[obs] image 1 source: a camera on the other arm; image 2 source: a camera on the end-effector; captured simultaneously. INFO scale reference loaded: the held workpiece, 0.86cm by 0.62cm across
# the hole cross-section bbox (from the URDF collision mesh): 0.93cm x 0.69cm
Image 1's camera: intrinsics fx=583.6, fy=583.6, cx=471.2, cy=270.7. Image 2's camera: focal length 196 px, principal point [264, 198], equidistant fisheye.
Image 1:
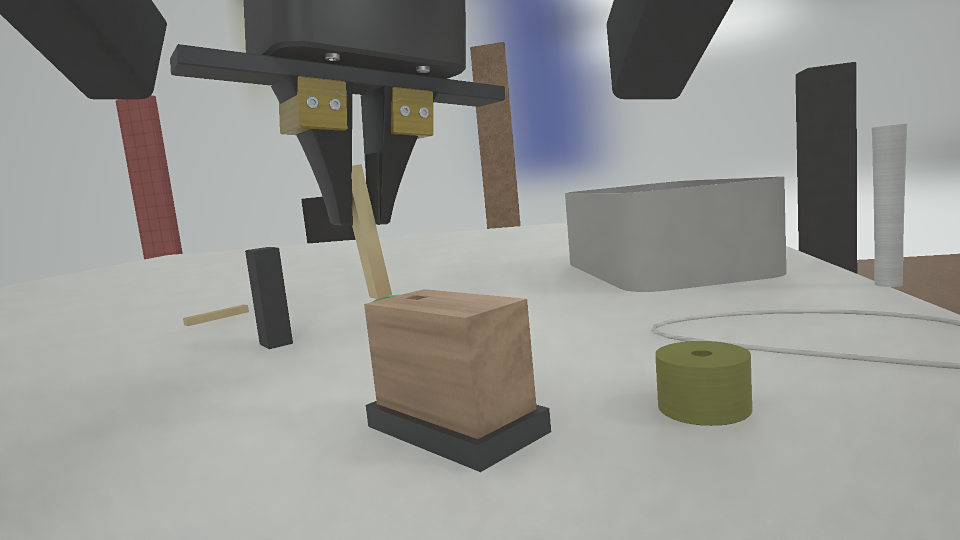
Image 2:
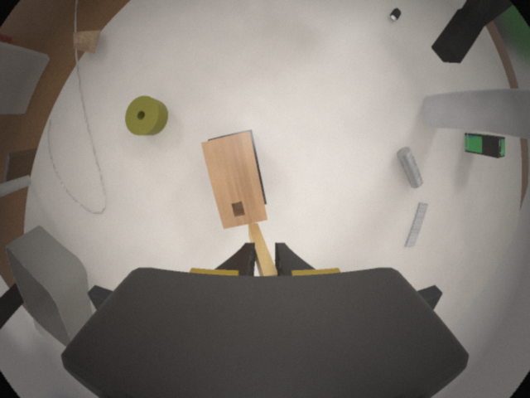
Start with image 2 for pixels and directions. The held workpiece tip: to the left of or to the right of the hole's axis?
Right
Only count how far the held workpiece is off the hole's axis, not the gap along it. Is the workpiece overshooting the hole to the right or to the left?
right
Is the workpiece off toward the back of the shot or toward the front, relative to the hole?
Toward the back
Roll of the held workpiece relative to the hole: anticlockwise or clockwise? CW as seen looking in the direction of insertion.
Clockwise
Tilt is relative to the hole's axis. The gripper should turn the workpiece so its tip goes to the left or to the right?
So the tip goes to the right.
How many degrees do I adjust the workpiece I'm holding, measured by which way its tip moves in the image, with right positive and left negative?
6.1°
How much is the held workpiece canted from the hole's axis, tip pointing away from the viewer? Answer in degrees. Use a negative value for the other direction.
-1.5
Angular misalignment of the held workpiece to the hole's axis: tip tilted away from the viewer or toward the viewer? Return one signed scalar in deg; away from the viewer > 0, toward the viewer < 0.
-1.5
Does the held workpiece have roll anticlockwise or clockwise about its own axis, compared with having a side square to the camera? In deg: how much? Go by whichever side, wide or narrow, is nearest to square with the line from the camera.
Clockwise, 14.8°
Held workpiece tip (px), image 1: [380, 296]
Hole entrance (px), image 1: [416, 297]
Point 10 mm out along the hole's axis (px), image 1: [413, 271]
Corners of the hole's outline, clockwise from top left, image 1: [402, 297], [416, 294], [431, 296], [417, 299]
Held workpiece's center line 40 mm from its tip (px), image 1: [357, 198]
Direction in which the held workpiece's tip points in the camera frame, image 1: [0.20, 0.96, 0.17]
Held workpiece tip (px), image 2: [252, 229]
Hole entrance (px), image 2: [238, 209]
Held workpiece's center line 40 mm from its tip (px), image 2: [265, 265]
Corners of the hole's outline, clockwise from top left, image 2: [231, 204], [241, 201], [245, 215], [234, 217]
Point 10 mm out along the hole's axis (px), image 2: [237, 215]
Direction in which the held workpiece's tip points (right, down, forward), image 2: [-0.20, -0.31, 0.93]
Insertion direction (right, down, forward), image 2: [-0.10, -0.28, 0.95]
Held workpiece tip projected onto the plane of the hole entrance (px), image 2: [252, 228]
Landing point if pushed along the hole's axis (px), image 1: [381, 297]
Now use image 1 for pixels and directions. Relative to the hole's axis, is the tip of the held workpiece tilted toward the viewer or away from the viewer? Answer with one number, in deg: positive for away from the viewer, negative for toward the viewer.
1.0
